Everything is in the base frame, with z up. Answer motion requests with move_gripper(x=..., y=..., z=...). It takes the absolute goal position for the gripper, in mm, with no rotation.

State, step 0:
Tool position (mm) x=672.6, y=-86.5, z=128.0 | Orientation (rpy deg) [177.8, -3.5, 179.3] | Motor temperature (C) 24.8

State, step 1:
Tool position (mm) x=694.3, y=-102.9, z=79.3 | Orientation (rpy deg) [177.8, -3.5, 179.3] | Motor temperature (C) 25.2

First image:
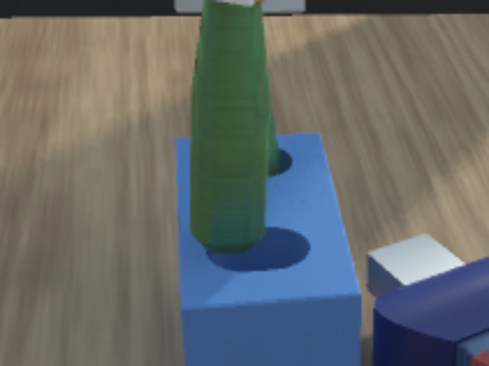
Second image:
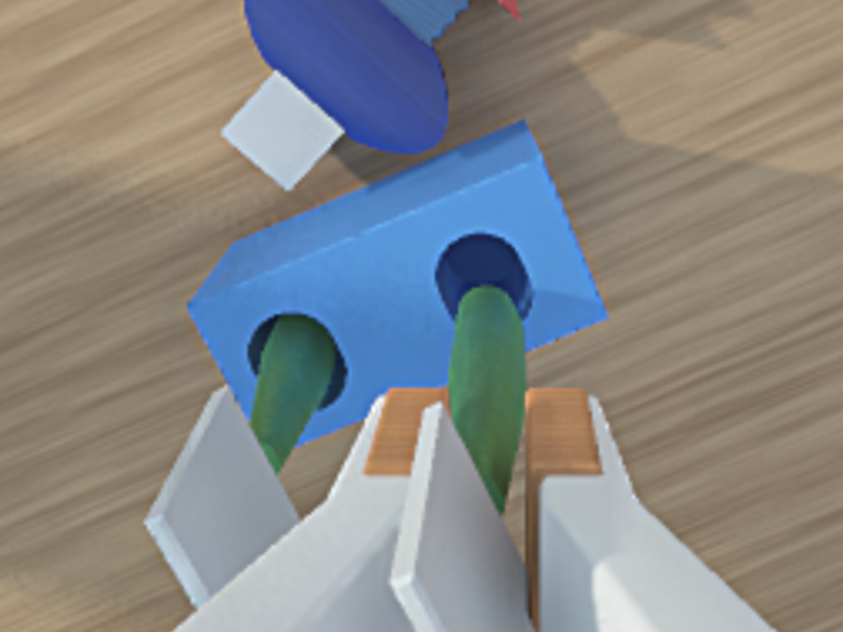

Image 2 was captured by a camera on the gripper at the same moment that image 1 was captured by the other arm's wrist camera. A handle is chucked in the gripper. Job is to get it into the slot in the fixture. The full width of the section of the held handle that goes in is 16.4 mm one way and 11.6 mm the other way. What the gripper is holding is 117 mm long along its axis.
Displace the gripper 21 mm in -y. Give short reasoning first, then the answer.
Now at x=694.3, y=-102.9, z=79.3
Move by x=0.0, y=-21.0, z=0.0
x: 694.3 + 0.0 = 694.3
y: -102.9 - 21.0 = -123.9
z: 79.3 + 0.0 = 79.3
So: move_gripper(x=694.3, y=-123.9, z=79.3)
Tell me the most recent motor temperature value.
25.2 C
